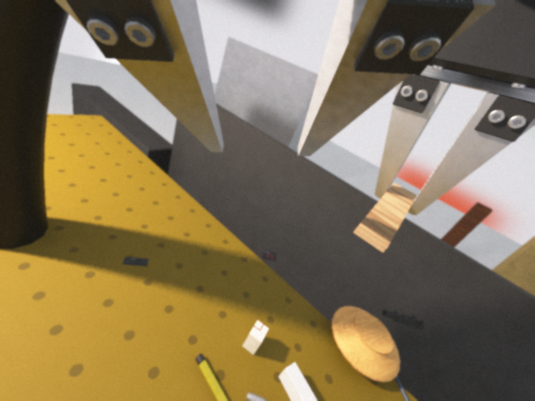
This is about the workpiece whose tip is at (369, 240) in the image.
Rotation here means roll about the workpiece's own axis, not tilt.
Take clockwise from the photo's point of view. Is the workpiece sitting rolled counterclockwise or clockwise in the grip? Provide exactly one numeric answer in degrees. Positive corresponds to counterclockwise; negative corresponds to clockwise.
-5
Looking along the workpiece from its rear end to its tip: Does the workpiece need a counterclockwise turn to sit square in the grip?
No
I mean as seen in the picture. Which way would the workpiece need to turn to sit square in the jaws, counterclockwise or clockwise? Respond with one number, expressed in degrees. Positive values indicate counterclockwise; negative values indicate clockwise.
5
